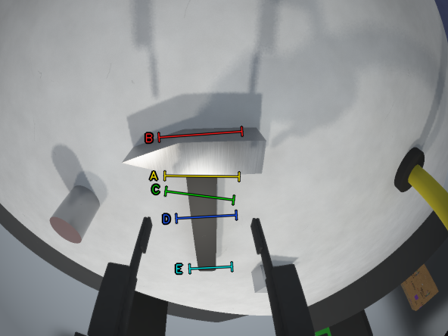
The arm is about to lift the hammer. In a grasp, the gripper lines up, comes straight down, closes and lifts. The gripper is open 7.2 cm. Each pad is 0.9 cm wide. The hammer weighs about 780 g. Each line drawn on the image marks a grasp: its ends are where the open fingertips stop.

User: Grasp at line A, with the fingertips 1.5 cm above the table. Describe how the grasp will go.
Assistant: It's held firmly, and lifts cleanly.
